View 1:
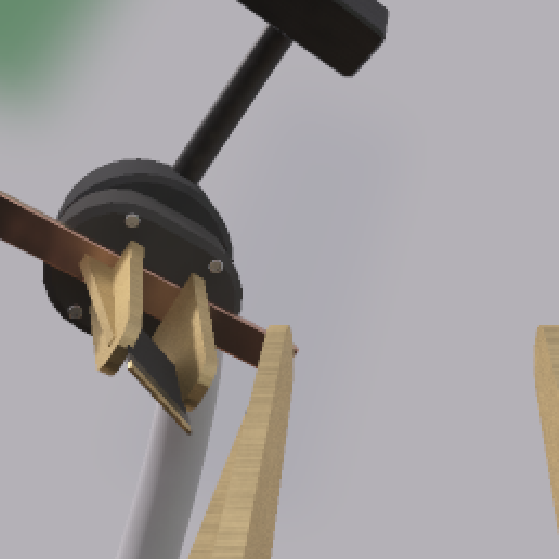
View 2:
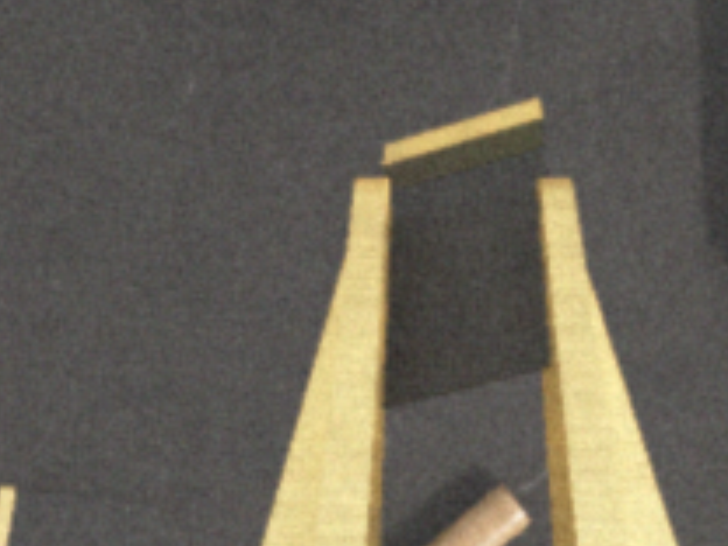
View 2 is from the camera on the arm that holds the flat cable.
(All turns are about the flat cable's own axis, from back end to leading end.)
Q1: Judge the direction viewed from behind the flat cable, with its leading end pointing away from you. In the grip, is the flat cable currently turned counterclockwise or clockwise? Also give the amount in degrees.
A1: counterclockwise, 22°

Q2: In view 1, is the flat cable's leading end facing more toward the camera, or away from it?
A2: toward

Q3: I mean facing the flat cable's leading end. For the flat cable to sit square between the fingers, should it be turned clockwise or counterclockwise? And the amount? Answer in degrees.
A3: counterclockwise, 22°

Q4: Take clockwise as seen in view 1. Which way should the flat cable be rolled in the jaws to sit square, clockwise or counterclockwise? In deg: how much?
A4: counterclockwise, 22°

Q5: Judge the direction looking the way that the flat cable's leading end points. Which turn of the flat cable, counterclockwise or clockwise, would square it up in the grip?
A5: clockwise
